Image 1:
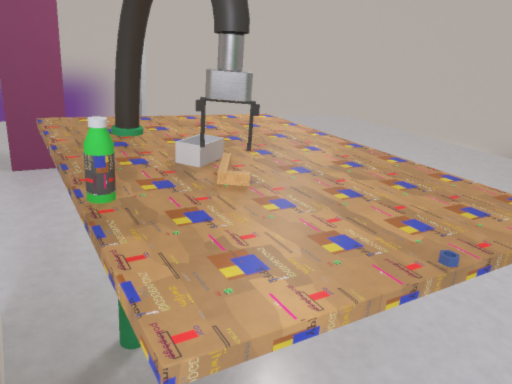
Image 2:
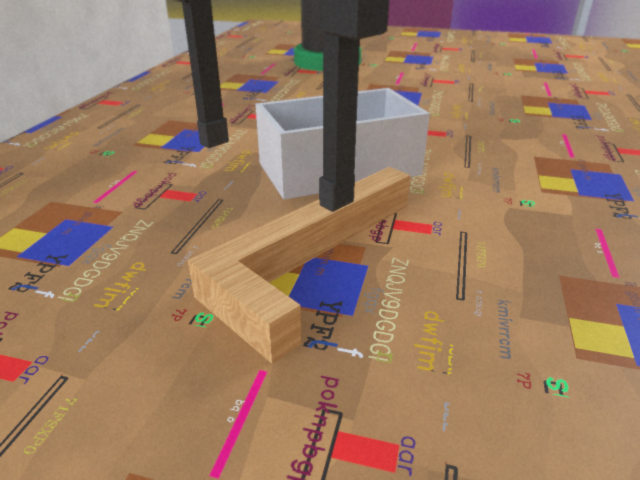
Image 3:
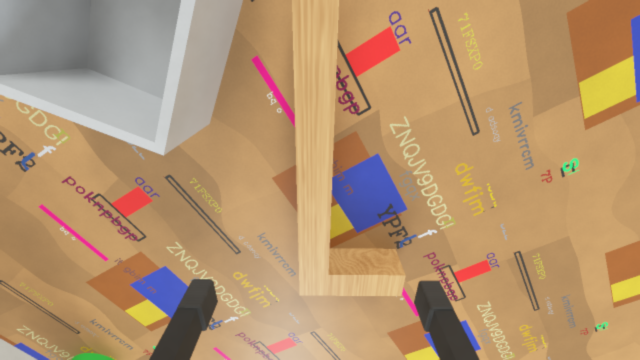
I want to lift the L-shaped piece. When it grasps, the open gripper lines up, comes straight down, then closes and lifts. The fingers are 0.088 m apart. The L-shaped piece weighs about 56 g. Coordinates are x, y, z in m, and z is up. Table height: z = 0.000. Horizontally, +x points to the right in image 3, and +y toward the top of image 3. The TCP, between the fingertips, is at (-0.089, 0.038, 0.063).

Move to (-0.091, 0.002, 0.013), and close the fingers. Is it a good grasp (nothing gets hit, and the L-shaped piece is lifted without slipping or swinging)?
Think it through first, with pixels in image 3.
Open fingertips: (249, 268) and (380, 269)
Their height above the table: 0.013 m
Way in: a finger hits the L-shaped piece at (386, 276).
Answer: No.

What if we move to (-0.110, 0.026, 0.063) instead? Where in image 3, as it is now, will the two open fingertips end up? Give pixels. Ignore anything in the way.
(174, 309) and (365, 309)

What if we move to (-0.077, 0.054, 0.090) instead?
(217, 320) and (486, 321)
